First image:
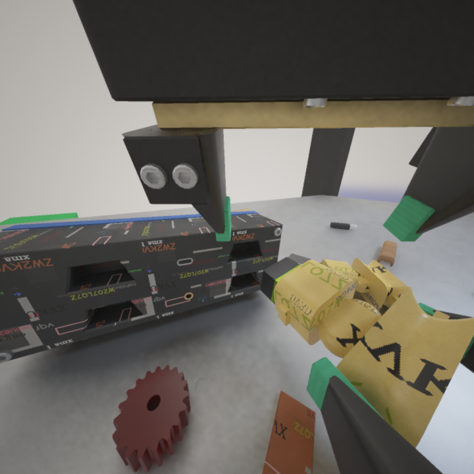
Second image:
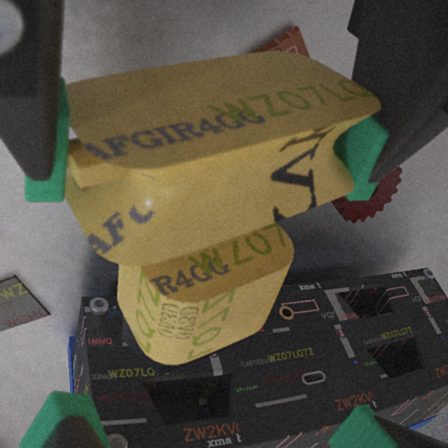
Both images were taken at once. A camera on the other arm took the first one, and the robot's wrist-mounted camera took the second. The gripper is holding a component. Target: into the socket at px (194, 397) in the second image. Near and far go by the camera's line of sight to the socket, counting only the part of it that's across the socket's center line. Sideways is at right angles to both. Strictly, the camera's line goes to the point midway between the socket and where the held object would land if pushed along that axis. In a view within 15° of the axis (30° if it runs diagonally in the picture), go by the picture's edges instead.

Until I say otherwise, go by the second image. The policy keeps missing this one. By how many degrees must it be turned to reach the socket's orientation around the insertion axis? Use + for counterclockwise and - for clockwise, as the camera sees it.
-14°

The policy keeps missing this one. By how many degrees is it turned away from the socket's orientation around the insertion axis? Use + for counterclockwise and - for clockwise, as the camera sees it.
14°

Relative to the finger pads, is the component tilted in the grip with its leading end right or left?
right

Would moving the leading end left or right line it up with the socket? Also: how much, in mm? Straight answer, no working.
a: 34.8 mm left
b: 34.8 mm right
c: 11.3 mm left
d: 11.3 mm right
d

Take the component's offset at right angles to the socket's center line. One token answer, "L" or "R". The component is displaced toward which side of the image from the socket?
L
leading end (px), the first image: (275, 271)
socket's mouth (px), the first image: (246, 251)
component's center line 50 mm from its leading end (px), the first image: (356, 330)
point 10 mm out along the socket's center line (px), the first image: (252, 257)
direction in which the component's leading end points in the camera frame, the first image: [-0.49, -0.33, 0.81]
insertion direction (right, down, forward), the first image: [-0.39, -0.35, 0.85]
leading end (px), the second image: (181, 343)
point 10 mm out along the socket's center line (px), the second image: (204, 381)
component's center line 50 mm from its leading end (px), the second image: (216, 198)
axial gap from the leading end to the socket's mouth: 24.9 mm
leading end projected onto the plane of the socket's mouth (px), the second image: (160, 386)
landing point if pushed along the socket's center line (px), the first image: (257, 254)
